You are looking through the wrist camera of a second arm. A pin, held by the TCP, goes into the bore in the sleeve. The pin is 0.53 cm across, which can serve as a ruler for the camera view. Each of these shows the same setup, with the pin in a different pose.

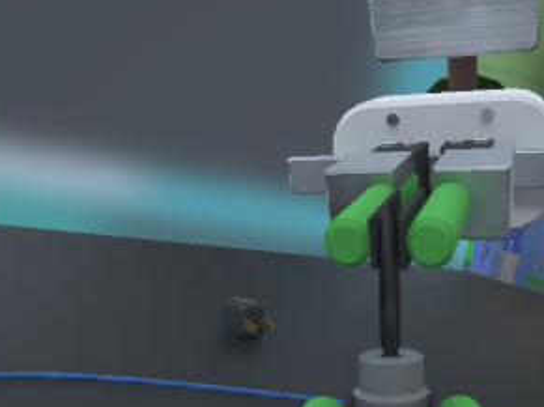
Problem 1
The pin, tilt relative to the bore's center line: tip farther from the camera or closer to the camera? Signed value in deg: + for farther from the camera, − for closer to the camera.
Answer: 0.0

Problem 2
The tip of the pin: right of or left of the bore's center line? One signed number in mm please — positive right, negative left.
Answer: 0

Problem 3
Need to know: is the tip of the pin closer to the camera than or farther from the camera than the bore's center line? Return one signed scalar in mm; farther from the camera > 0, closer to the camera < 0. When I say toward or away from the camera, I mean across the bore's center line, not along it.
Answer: 0

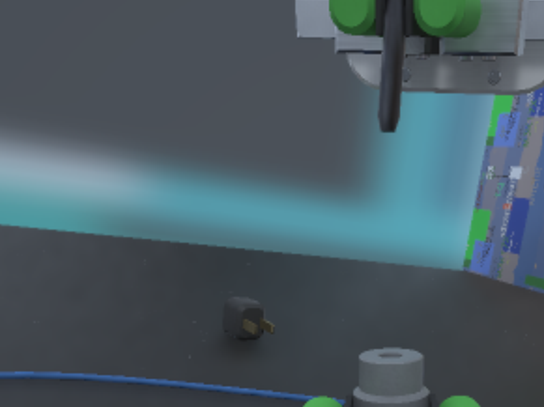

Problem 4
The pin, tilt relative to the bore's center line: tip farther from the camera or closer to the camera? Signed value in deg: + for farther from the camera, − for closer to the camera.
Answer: 0.7

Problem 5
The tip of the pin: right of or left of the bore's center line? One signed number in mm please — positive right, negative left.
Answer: 0

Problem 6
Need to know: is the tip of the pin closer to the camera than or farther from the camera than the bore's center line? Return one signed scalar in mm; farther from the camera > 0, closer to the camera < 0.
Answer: 6

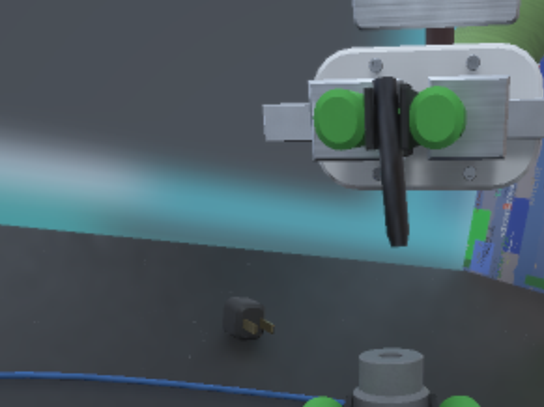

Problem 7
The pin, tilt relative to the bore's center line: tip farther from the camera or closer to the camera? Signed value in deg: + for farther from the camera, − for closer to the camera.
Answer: -1.0

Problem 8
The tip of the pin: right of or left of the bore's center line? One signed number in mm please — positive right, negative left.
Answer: 2

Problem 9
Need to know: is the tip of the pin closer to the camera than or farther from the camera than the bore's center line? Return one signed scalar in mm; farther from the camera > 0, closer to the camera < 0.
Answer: -8

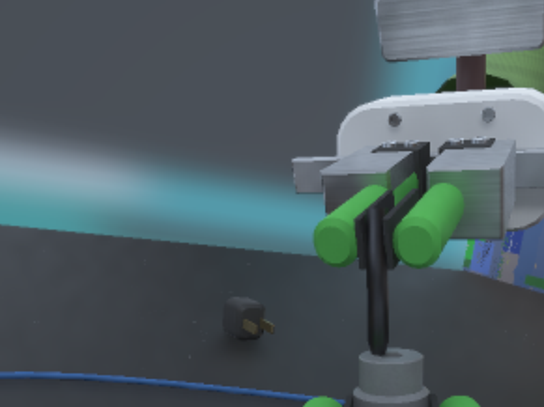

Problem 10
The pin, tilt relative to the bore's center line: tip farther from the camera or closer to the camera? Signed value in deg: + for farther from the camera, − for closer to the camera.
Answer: 0.0

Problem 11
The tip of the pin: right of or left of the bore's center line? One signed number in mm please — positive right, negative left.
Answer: -3

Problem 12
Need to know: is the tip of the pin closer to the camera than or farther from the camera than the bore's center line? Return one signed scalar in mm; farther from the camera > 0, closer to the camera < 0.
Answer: 1

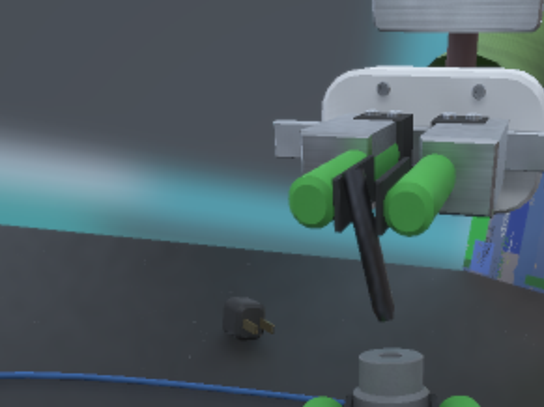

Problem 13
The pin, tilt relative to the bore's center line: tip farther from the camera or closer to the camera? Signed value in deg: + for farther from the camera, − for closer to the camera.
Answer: -3.3

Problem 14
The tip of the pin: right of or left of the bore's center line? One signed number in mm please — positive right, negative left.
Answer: -1

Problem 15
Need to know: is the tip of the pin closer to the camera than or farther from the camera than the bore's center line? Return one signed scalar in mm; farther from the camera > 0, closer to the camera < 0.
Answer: -3

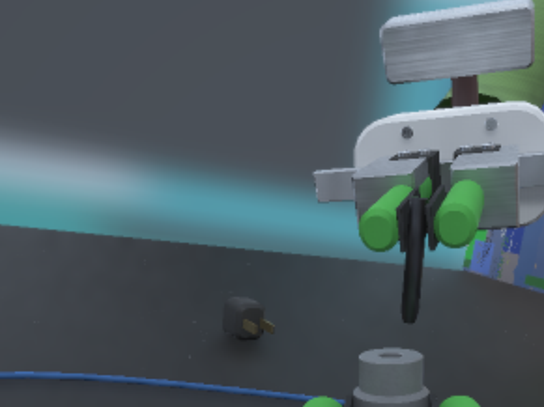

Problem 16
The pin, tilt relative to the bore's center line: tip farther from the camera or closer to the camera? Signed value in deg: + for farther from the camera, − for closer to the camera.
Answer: 5.4

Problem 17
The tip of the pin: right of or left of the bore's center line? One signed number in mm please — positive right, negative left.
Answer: 5

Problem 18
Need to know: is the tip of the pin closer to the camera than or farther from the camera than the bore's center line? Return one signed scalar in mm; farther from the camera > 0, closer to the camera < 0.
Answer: 26

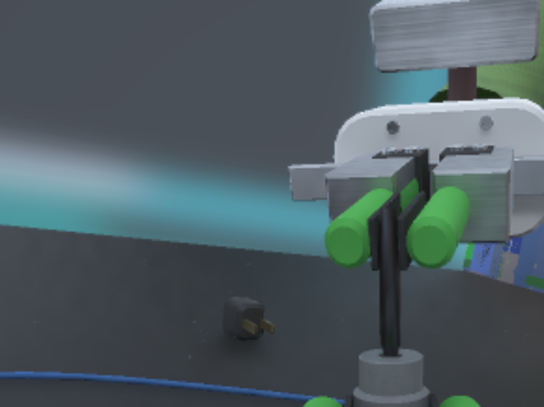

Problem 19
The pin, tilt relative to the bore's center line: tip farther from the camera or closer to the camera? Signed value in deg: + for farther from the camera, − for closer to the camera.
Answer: 0.0

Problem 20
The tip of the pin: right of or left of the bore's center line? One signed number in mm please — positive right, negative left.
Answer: 0

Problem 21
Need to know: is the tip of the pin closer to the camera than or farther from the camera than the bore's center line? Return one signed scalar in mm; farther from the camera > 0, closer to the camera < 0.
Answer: 0

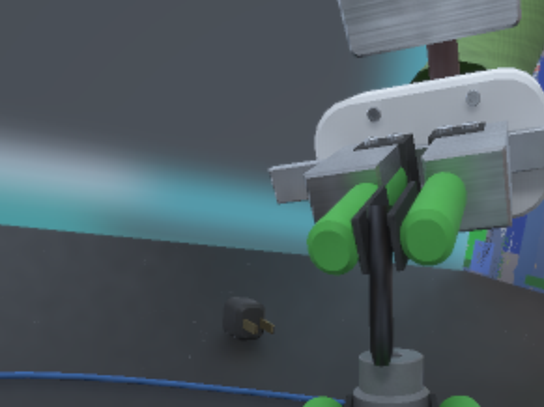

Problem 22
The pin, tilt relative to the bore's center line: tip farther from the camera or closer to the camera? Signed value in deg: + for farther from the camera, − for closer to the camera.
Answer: 1.2

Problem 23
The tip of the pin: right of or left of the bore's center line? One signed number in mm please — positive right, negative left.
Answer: -2

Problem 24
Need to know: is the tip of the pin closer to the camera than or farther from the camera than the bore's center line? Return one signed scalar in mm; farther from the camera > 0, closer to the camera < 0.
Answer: -12
